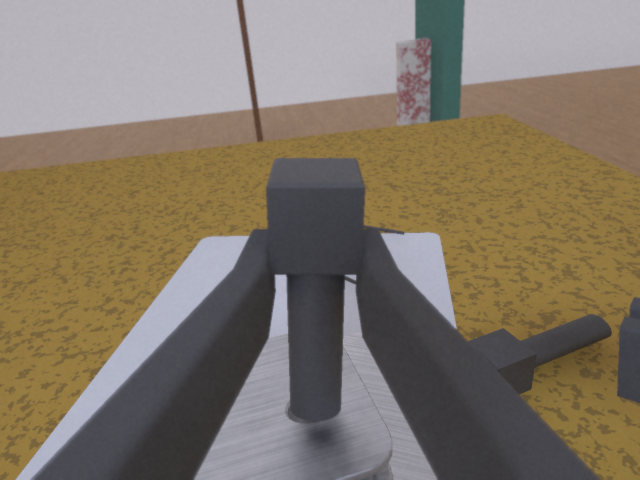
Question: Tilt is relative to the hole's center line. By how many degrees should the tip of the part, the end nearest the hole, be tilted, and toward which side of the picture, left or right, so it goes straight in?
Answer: 5° to the right

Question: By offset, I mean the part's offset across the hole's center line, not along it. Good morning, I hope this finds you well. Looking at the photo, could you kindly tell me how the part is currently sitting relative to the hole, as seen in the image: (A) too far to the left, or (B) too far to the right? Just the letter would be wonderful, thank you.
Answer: B

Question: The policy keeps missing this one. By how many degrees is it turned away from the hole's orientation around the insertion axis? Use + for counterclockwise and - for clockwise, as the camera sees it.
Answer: -16°

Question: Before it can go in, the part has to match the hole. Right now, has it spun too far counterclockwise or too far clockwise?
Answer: clockwise

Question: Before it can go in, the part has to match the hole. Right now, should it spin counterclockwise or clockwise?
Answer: counterclockwise

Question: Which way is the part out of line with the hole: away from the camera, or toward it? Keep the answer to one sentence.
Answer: It is out of line toward the camera.

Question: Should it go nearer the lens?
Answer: No

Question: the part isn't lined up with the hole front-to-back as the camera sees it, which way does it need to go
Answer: back, away from the camera
